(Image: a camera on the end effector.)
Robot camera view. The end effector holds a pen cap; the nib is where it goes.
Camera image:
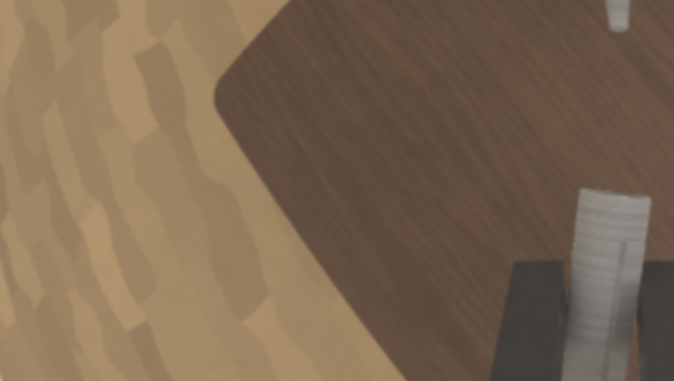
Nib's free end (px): x=619, y=28
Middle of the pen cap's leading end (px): x=615, y=193
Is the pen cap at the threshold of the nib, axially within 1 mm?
No
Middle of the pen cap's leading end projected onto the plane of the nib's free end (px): x=609, y=41
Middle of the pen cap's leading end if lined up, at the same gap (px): x=626, y=189
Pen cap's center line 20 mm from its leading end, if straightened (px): x=618, y=280
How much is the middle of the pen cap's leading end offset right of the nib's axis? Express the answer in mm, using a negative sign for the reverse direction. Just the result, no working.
-2
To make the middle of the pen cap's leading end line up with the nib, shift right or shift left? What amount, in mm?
2 mm right
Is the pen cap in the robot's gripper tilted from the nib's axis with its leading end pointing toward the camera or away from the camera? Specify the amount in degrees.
9.0° toward
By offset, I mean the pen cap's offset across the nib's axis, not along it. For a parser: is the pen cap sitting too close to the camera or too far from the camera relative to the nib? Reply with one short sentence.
It is too far from the camera.
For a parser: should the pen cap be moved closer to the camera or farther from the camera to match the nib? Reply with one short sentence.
It should be moved closer to the camera.
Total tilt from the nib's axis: 13.0°
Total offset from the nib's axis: 9 mm
